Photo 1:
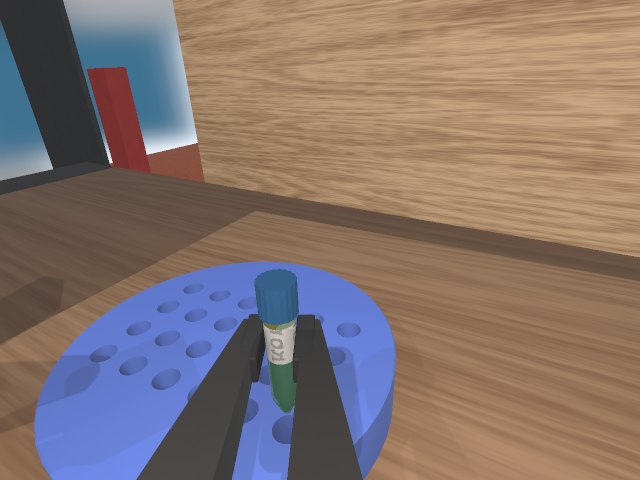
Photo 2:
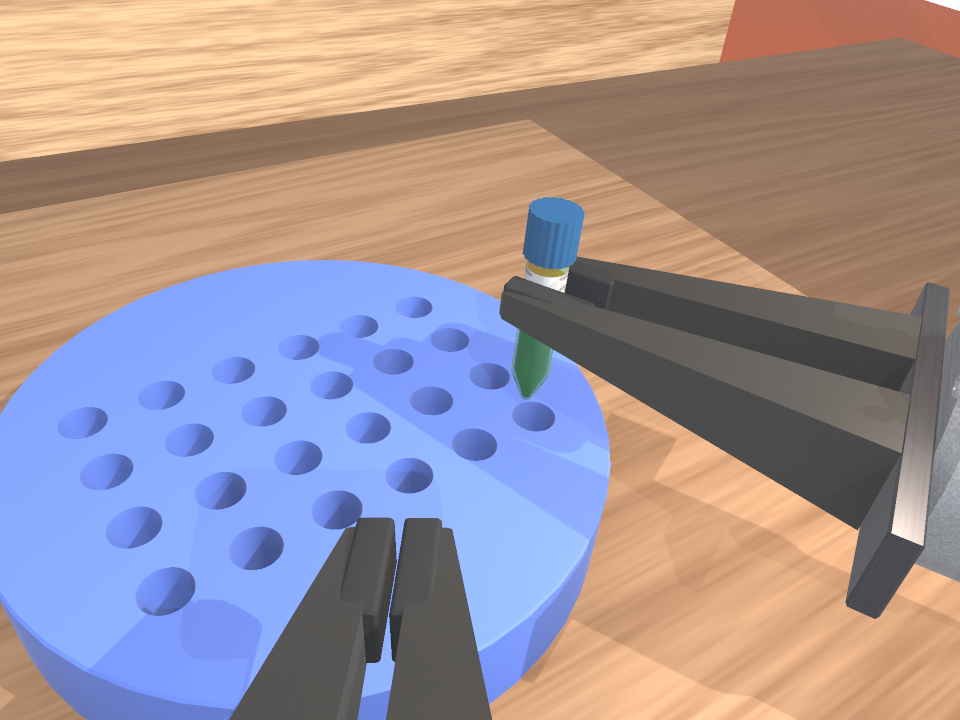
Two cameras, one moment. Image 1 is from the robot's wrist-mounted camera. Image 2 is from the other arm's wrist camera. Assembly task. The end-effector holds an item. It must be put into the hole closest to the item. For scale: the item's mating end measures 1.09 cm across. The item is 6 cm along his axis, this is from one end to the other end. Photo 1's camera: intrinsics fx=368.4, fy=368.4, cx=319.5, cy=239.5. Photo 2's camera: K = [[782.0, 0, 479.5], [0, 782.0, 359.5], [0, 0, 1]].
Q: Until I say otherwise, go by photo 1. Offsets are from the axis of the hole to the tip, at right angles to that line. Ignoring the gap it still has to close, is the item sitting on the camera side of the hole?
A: No
